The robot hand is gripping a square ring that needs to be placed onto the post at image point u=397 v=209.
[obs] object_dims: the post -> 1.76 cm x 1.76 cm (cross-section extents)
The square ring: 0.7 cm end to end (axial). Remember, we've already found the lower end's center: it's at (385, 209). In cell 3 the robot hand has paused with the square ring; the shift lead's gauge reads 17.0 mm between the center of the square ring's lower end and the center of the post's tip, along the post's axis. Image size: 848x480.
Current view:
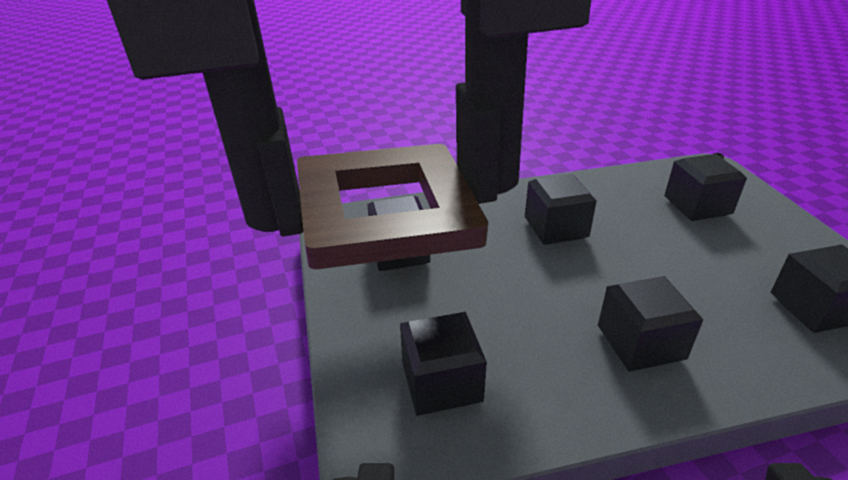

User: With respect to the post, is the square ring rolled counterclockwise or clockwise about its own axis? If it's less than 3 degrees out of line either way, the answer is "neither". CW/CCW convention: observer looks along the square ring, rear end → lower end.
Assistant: neither

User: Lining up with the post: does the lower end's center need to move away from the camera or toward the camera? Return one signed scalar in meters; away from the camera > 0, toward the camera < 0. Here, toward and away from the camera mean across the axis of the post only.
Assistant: 0.0255

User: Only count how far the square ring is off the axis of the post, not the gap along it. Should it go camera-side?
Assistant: No.

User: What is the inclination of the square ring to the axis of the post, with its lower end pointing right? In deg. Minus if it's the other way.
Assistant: -2.0

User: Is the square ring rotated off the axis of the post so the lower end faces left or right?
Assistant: Left

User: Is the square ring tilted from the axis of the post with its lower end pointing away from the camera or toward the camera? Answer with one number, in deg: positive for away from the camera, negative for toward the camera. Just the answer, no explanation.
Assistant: 0.4

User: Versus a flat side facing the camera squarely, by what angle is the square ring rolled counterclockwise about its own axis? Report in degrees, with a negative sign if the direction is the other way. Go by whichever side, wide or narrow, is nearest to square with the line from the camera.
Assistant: 8.9

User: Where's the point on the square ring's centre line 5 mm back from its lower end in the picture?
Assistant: (385, 193)

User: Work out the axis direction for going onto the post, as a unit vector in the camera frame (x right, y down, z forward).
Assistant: [0.02, 0.80, 0.60]

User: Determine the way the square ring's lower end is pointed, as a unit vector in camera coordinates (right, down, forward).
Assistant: [-0.02, 0.80, 0.60]

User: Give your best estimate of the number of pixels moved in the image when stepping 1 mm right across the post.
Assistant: 3.1

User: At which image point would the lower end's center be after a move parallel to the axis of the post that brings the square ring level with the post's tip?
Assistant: (389, 258)
